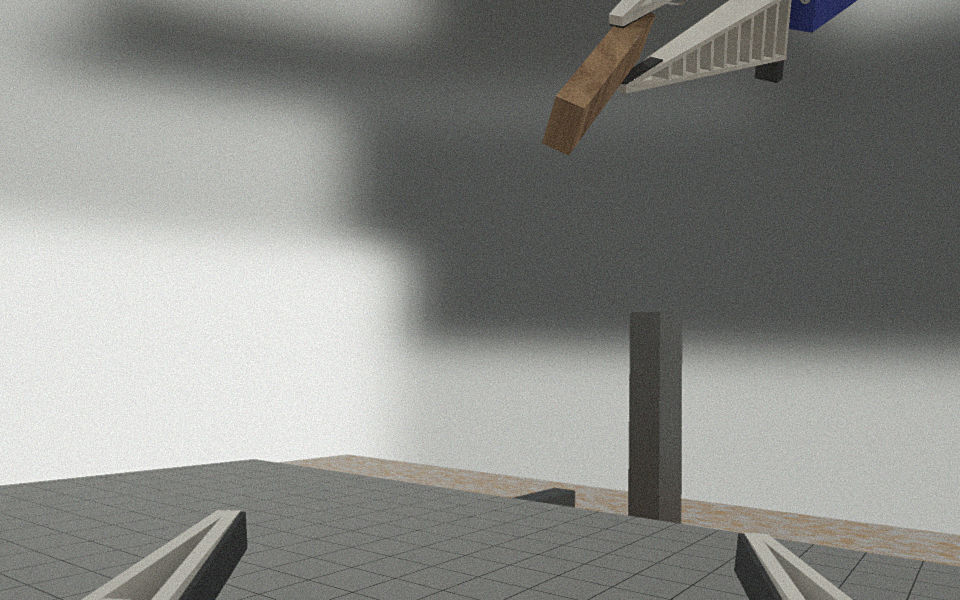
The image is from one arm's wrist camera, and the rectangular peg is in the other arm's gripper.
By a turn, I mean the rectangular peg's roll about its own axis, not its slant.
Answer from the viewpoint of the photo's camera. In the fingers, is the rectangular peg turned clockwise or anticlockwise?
clockwise
